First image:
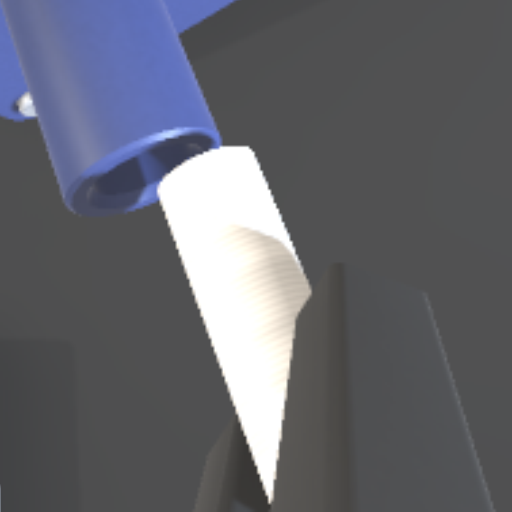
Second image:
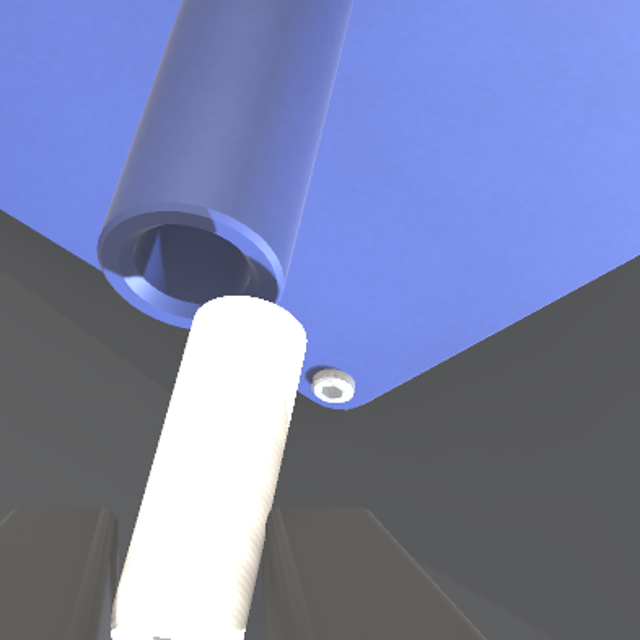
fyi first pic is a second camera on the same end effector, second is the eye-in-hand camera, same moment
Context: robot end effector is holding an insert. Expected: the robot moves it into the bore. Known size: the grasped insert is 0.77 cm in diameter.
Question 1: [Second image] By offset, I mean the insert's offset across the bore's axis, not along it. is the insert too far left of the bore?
no
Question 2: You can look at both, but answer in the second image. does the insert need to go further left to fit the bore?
yes
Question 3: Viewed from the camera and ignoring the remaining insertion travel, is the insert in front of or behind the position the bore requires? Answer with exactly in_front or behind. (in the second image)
behind
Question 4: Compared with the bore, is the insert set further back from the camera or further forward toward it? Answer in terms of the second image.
Further back
